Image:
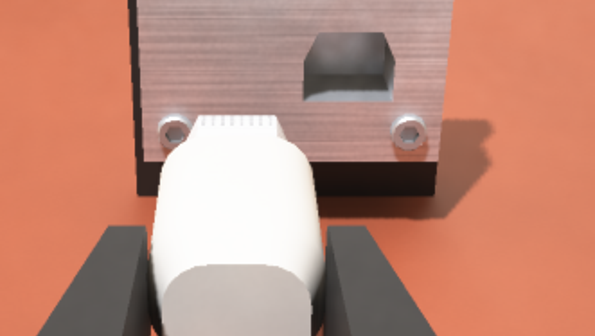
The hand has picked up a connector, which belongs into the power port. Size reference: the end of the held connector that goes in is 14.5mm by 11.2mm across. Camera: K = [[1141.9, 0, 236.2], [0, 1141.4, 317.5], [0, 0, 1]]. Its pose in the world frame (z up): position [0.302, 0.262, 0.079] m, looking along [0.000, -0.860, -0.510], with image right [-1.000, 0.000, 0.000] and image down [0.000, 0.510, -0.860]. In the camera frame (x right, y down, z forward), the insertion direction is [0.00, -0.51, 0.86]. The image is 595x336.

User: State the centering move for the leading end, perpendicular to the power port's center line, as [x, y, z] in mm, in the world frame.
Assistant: [-18.3, 0.0, -0.2]

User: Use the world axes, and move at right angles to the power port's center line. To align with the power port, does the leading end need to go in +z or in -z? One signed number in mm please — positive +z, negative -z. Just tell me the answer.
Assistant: -0.2

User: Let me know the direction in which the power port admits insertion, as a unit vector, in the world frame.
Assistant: [0.00, -1.00, 0.00]

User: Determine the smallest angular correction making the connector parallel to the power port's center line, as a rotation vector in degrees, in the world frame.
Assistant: [0, 0, 0]

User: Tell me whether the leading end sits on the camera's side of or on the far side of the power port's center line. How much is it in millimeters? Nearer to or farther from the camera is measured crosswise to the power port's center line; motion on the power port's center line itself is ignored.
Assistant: 3.0 mm to the camera's side

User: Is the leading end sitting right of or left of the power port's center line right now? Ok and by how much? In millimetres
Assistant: 18.0 mm left

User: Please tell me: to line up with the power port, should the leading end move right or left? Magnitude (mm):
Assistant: 18.0 mm right

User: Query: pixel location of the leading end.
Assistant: (236, 154)

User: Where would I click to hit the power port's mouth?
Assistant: (349, 67)

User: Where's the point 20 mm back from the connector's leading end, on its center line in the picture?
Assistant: (236, 219)

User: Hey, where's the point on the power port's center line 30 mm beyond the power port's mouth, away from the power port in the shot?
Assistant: (367, 136)

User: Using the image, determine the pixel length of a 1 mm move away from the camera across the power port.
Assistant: 5.9

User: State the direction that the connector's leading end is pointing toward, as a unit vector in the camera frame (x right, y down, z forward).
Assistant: [0.00, -0.51, 0.86]

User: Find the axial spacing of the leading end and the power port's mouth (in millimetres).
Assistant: 37.1

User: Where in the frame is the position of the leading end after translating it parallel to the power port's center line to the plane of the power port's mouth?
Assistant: (236, 66)

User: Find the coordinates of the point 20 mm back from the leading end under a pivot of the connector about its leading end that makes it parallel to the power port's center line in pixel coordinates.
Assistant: (237, 219)

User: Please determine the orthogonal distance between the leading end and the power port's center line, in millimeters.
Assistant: 18.3
